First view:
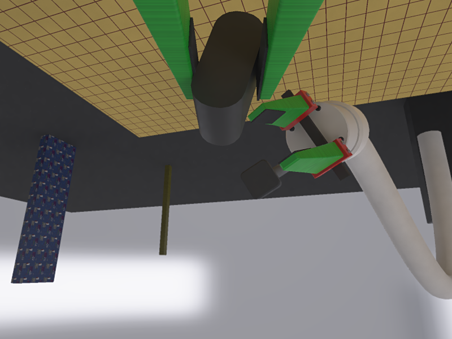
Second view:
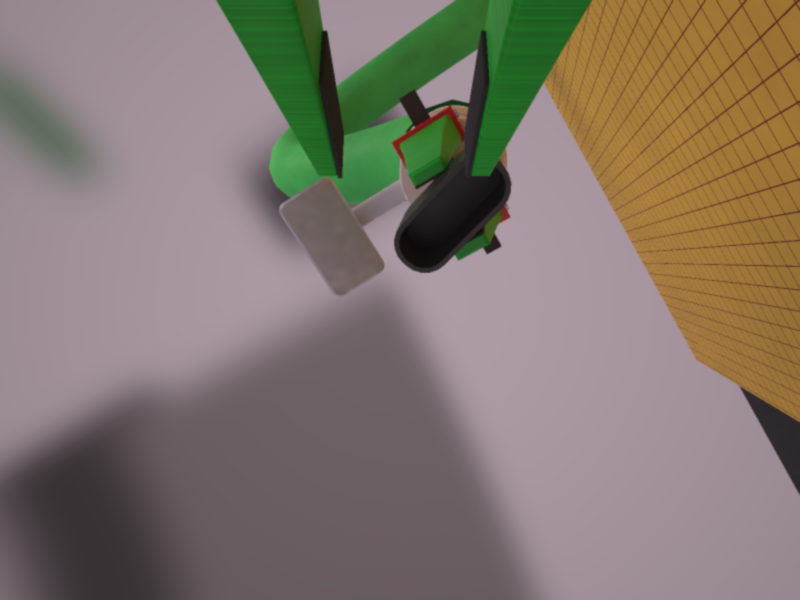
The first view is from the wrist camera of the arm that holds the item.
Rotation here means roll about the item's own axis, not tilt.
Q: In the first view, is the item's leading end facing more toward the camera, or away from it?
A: Away
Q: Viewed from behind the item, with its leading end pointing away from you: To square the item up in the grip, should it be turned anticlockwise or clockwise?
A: Anticlockwise
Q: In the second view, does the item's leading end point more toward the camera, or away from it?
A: Toward
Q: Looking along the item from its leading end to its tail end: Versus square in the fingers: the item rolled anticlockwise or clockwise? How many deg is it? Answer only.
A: 17° anticlockwise
